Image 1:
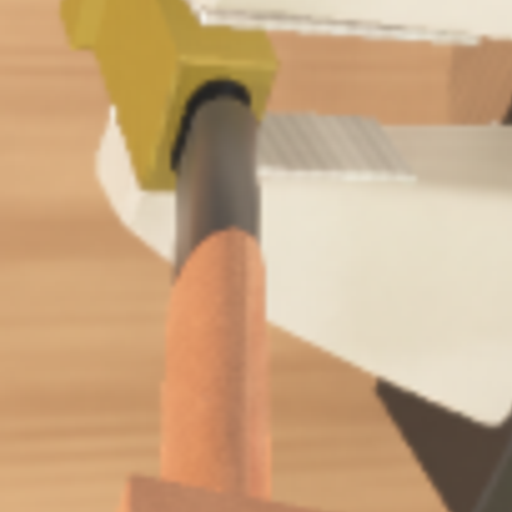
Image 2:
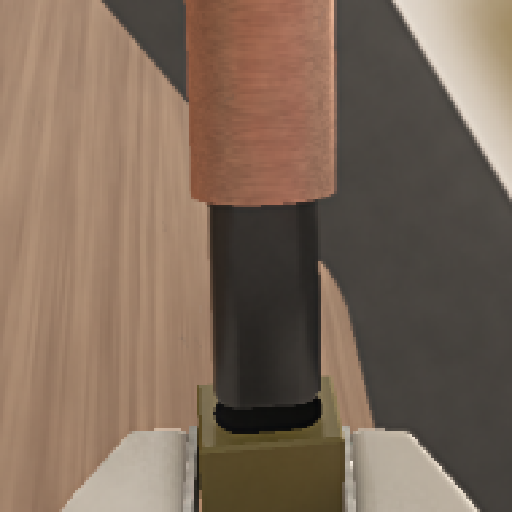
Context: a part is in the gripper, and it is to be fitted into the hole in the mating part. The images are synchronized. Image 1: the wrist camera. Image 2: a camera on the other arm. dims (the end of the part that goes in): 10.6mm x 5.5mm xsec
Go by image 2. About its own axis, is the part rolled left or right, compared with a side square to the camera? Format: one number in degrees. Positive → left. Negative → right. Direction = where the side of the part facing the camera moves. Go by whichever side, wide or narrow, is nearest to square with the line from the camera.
-4.4
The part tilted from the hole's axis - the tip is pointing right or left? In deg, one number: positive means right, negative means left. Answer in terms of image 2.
-0.1
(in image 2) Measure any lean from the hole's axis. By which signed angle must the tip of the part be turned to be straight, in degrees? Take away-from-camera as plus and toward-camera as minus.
+14.7°
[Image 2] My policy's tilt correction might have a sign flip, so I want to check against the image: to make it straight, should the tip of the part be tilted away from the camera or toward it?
The tip should be tilted away from the camera.
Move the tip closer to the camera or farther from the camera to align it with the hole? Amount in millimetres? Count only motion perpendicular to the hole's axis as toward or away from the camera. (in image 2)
0 mm
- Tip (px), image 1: x=217, y=148
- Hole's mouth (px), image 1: x=210, y=131
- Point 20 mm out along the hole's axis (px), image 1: x=271, y=290
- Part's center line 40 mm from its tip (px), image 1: x=214, y=490
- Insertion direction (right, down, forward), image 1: [-0.21, -0.52, 0.83]
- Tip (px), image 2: x=267, y=392
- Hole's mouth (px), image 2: x=268, y=409
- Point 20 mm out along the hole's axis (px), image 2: x=265, y=244
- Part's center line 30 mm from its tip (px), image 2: x=261, y=95
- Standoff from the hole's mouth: 2 mm
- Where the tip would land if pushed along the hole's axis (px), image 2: x=267, y=410
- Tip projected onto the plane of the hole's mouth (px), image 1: x=210, y=131
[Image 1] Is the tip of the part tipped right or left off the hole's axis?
Right
